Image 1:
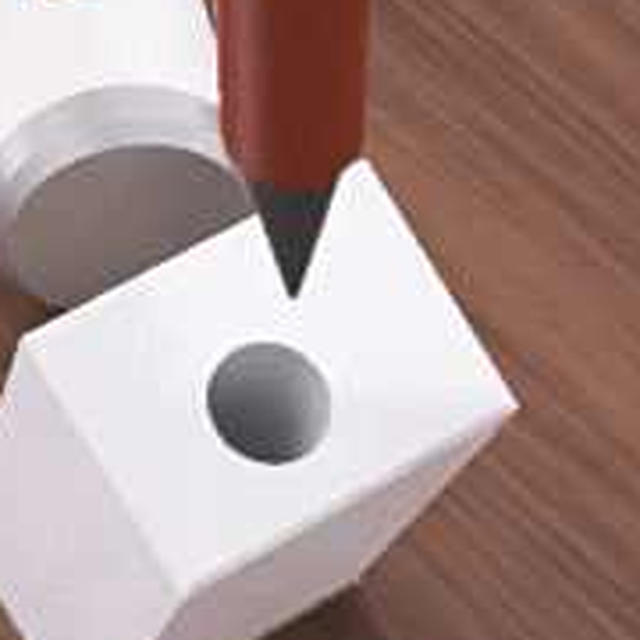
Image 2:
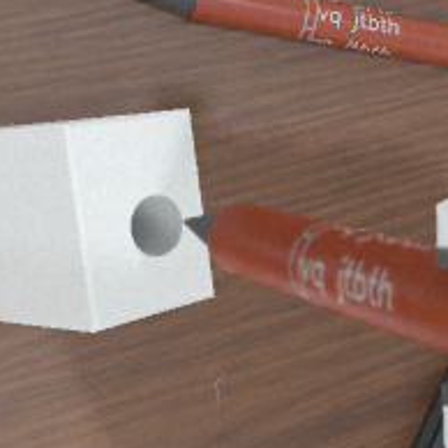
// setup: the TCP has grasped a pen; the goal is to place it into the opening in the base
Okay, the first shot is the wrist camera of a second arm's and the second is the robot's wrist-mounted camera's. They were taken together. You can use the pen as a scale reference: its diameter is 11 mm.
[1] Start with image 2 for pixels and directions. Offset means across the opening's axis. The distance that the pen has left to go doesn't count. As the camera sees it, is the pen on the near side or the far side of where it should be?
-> the near side
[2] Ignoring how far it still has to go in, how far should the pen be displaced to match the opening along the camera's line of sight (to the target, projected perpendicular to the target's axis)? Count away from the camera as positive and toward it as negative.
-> +4.6 mm
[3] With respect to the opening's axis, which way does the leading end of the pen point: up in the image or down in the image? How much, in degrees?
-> 6 degrees up
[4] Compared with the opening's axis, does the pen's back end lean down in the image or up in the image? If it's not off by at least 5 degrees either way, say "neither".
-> down
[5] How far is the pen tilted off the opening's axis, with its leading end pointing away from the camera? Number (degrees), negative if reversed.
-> 16
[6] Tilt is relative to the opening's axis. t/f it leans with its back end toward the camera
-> true
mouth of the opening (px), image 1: (269, 402)
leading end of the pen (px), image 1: (293, 295)
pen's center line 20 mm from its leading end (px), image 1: (292, 153)
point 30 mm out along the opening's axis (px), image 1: (345, 286)
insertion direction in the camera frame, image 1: [-0.29, 0.14, 0.95]
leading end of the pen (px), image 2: (186, 221)
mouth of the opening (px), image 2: (157, 225)
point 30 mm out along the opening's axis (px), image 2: (266, 226)
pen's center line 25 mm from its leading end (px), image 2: (247, 239)
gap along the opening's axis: 14.8 mm
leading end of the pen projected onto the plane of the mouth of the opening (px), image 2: (135, 221)
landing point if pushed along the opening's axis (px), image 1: (258, 352)
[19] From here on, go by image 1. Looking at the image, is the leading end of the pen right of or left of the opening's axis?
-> left
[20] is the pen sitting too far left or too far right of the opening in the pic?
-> too far left
